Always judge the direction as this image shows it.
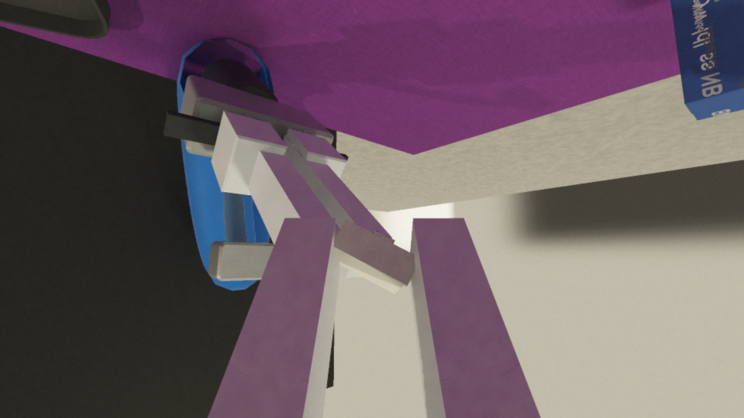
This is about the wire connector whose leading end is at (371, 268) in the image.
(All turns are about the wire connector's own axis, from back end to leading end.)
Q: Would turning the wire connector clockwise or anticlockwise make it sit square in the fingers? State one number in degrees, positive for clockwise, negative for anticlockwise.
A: -28
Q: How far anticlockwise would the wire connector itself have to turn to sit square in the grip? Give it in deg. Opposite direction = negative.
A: 28
